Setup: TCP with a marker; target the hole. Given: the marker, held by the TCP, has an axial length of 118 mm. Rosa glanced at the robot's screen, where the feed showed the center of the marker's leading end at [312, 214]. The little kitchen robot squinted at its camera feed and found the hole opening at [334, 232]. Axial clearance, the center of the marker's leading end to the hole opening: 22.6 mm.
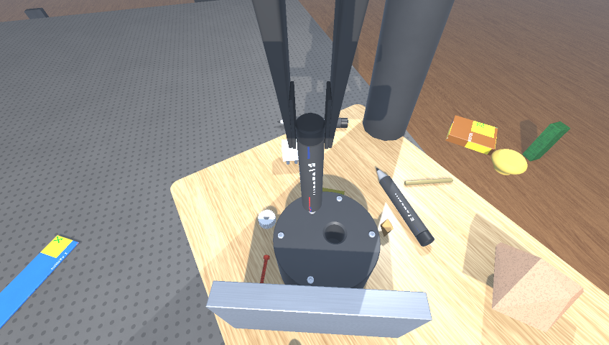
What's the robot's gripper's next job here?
Swing the marker's rear end 4° away from the viewer, pivoting on its lower end. Shift the marker 0.0229 m to the right and 0.0049 m toward the viewer. Then push it straight in.
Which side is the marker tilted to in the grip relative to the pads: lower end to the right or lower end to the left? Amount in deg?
Right, 1°
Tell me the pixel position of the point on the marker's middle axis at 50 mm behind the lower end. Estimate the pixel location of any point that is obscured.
[311, 185]
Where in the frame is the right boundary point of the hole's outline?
[345, 233]
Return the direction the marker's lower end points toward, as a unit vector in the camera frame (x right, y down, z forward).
[0.02, 0.60, 0.80]
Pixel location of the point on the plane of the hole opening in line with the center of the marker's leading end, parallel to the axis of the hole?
[312, 225]
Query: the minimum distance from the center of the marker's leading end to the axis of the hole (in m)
0.0234 m
